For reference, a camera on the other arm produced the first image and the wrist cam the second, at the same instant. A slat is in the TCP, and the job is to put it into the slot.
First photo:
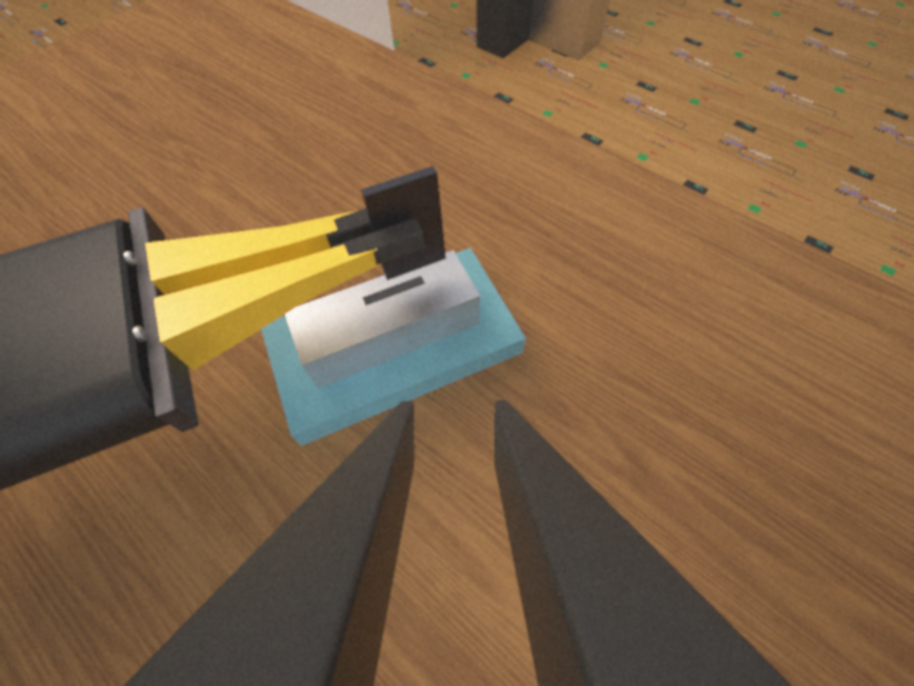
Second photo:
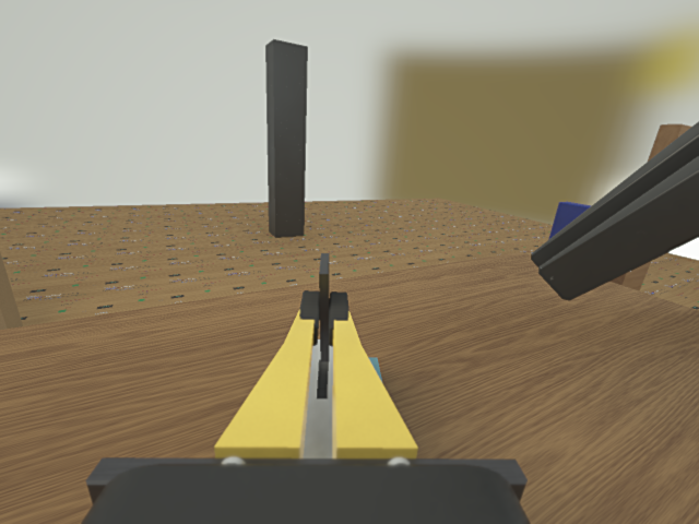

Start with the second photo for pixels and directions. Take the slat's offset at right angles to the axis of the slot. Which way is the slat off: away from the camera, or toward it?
away
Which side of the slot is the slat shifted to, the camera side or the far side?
The far side, 11.5 mm.
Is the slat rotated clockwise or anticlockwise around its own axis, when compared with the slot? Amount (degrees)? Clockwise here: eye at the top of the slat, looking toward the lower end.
0 degrees
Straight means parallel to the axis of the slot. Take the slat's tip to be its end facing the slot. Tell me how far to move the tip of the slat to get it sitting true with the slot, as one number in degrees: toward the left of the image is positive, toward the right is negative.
3°
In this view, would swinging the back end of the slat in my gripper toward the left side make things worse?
Yes
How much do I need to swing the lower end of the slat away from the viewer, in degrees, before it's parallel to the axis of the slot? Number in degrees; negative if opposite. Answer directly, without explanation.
0
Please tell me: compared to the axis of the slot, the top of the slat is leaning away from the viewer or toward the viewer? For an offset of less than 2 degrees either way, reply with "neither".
neither
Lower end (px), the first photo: (415, 266)
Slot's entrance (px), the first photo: (393, 290)
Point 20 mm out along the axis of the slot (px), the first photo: (387, 261)
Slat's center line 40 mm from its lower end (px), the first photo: (401, 193)
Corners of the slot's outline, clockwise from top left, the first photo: (361, 297), (421, 275), (425, 283), (365, 306)
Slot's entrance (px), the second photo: (323, 377)
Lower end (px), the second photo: (325, 345)
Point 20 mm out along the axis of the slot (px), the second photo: (324, 343)
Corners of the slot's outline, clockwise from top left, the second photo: (318, 359), (328, 360), (328, 399), (316, 399)
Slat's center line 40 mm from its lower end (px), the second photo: (324, 273)
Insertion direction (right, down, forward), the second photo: [-0.07, 0.94, 0.34]
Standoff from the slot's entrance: 11.2 mm
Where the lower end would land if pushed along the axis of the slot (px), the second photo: (324, 363)
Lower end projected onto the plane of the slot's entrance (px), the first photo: (417, 282)
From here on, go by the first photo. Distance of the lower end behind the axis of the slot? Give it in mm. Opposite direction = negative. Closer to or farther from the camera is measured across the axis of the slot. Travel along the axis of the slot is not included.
1.9
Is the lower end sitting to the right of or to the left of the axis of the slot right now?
Right
